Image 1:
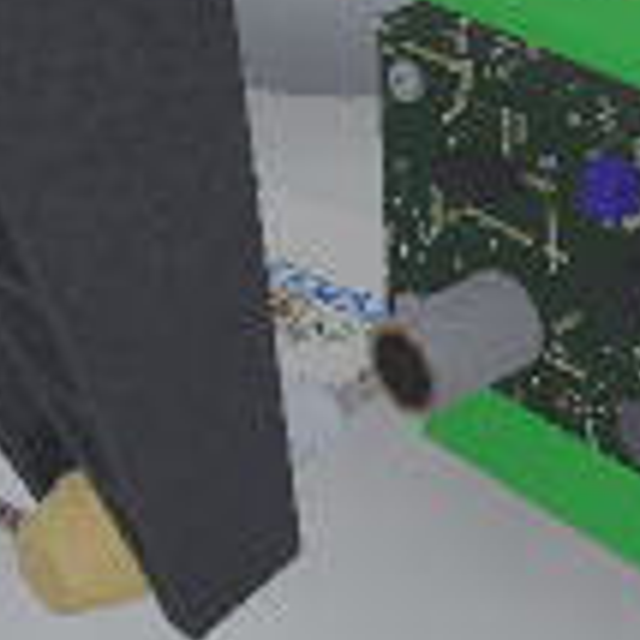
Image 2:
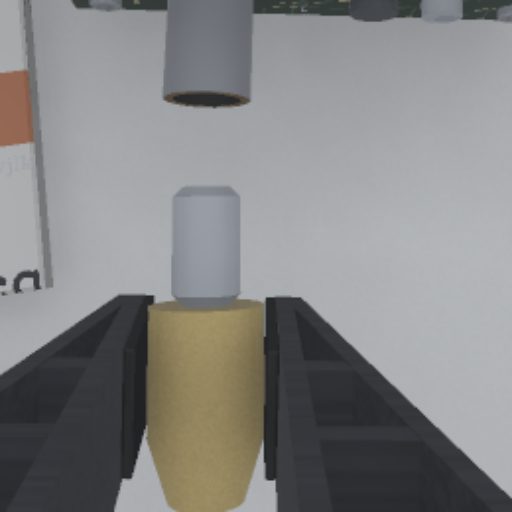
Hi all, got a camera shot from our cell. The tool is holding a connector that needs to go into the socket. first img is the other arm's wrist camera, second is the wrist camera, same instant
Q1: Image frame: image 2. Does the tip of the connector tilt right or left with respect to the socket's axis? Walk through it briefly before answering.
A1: Tip at (206, 186)
30 mm back along its center line: (206, 448)
If it were straight, that would be at (195, 452)
The difference has a component of 10.3 px right
At about 8.73 px/mm, that's 10.3 / 8.73 = 1.2 mm
Its tail end leans asin(1.2 / 30) = 2° that way, so its tip points left
So: Left
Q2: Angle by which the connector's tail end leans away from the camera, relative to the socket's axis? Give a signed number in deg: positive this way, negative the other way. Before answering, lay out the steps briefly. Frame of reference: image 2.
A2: If it were straight, the connector would be seen about 85° from end-on
It's seen about 88° from end-on
Its tail end leans 88 - 85 = 3° away from the camera, so its tip points towards the camera
So: +3
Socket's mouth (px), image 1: (402, 369)
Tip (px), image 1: (324, 405)
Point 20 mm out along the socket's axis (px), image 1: (253, 445)
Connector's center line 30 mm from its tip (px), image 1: (88, 546)
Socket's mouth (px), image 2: (206, 99)
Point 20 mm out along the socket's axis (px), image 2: (200, 261)
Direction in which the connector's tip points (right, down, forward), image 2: [-0.02, -0.98, 0.19]
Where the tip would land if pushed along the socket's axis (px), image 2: (209, 98)
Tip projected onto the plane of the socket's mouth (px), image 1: (404, 364)
